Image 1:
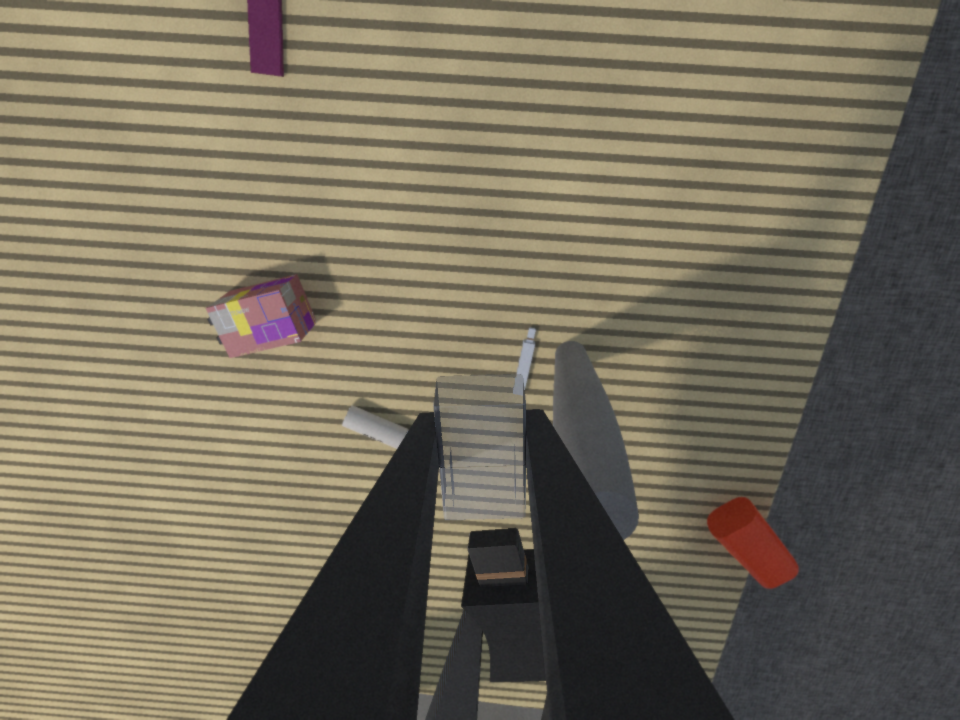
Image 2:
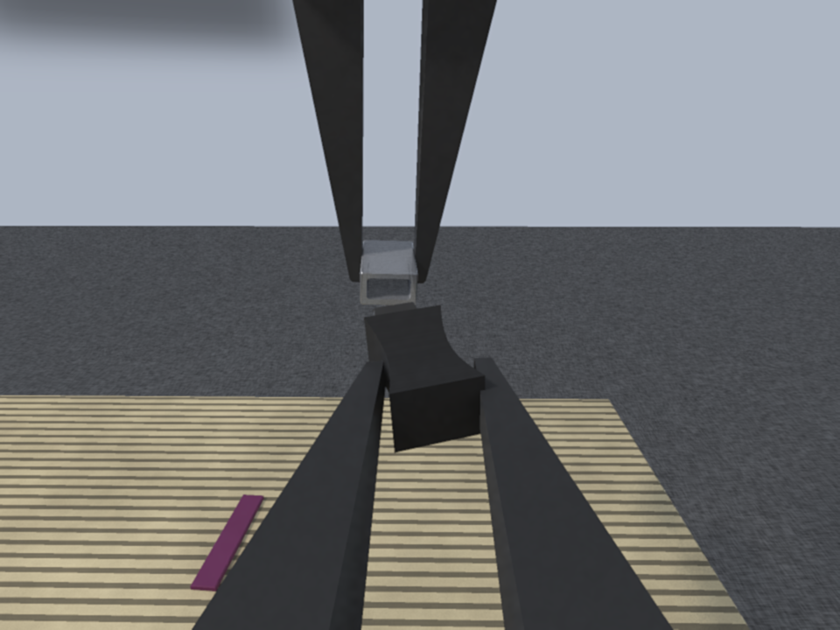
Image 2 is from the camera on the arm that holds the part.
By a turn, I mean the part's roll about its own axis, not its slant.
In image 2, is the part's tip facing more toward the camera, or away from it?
away
